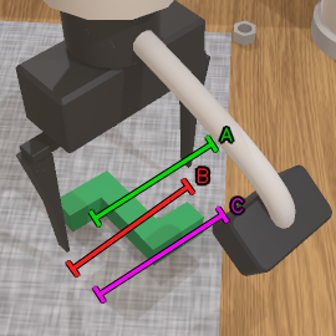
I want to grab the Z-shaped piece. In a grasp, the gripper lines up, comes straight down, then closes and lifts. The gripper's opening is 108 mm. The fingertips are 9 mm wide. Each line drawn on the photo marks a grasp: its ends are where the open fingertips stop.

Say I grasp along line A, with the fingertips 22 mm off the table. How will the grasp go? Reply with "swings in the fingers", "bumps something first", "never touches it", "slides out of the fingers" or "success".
never touches it
